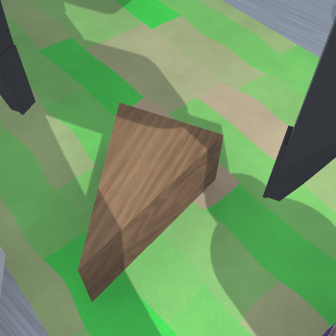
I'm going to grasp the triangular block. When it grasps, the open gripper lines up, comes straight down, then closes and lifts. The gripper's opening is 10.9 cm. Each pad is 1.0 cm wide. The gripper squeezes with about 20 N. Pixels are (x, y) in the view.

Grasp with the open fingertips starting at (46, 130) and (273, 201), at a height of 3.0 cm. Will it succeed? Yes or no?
Yes
